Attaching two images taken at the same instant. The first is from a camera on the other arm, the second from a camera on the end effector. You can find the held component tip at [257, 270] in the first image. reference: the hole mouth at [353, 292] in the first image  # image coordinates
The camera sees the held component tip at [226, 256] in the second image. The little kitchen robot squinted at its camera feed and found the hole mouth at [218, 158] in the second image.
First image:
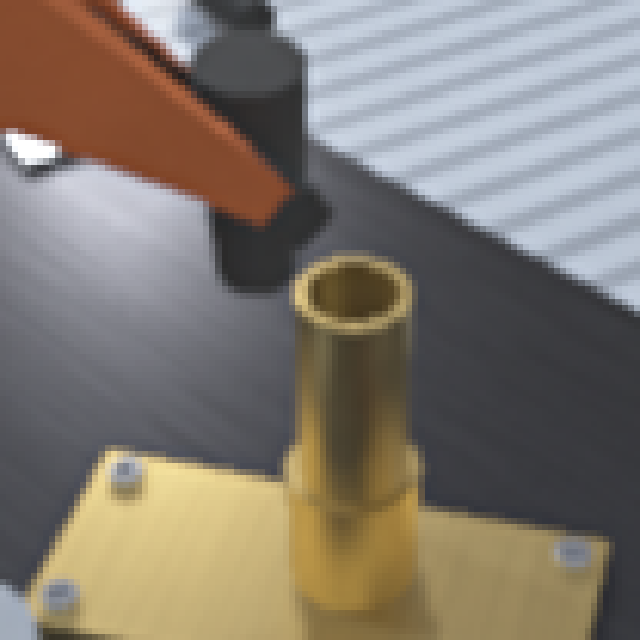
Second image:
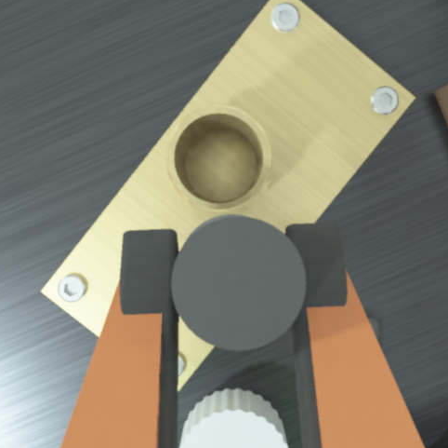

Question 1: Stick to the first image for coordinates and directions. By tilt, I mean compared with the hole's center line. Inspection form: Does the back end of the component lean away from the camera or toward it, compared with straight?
The back end leans 3° toward the camera.
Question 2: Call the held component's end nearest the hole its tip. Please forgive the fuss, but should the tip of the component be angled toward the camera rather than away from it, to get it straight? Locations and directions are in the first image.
Yes
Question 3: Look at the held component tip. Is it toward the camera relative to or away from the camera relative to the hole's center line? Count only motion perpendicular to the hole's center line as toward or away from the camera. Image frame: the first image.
Toward
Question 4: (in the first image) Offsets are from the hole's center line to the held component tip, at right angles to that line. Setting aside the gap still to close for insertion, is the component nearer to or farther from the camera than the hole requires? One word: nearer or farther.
nearer
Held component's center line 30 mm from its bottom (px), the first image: [250, 98]
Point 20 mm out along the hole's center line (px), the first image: [353, 183]
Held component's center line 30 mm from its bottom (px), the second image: [236, 278]
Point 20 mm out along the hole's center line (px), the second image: [216, 153]
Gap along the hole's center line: 10.0 mm
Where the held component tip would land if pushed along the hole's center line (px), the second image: [227, 251]
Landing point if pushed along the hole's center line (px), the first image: [259, 323]
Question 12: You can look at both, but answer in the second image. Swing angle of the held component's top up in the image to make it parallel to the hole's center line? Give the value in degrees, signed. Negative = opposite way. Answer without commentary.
1
